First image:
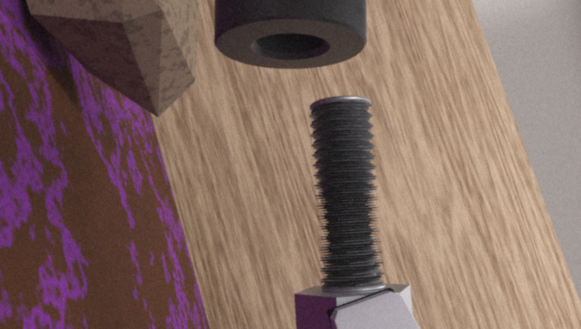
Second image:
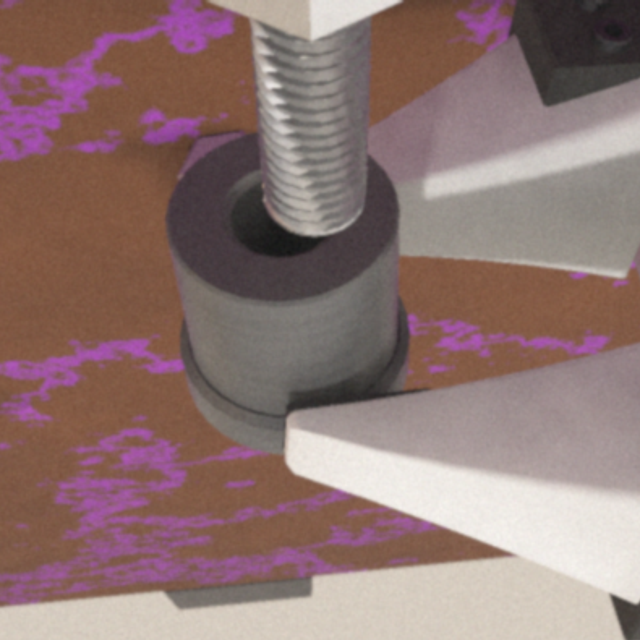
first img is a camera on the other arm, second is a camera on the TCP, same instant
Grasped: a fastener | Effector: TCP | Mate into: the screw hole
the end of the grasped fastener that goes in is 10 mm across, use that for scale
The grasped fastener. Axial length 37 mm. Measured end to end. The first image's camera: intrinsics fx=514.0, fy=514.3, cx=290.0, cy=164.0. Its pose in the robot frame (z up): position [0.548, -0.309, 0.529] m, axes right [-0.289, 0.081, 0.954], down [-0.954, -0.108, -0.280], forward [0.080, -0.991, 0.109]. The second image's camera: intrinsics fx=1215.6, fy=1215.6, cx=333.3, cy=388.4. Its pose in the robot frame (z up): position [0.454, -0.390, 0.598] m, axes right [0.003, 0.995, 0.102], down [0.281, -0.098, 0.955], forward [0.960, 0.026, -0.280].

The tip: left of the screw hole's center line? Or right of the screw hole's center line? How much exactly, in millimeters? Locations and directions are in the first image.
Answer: 7.9 mm right
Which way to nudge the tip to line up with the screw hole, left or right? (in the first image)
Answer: Left
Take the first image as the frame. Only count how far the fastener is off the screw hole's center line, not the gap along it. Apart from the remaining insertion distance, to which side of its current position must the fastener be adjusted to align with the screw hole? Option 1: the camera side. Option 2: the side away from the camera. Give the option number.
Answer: 2
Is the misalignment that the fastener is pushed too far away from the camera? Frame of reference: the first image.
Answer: No
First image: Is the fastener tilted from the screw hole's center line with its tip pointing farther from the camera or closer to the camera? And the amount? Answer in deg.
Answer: 1° farther
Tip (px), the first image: (339, 103)
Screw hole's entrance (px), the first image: (290, 47)
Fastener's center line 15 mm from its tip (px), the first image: (346, 198)
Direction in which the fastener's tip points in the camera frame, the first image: [-0.06, -0.99, 0.13]
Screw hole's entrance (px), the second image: (282, 210)
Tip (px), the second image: (315, 197)
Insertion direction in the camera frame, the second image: [0.03, 0.55, 0.84]
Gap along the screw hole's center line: 10.0 mm
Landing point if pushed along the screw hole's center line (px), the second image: (319, 262)
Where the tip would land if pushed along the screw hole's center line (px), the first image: (339, 42)
